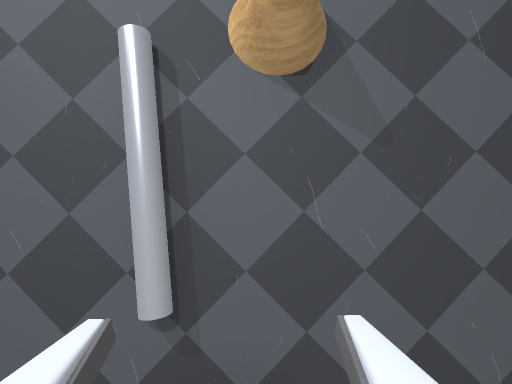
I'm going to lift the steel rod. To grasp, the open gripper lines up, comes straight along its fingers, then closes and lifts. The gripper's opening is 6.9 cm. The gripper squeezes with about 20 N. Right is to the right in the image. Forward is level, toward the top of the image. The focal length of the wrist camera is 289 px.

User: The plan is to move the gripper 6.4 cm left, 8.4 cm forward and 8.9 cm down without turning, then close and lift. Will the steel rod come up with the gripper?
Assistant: Yes

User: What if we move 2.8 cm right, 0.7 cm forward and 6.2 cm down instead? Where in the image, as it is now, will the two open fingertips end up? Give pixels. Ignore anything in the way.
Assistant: (224, 267) and (355, 265)

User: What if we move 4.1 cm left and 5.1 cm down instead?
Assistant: (81, 286) and (222, 283)

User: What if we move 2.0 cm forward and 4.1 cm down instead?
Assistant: (159, 248) and (310, 245)
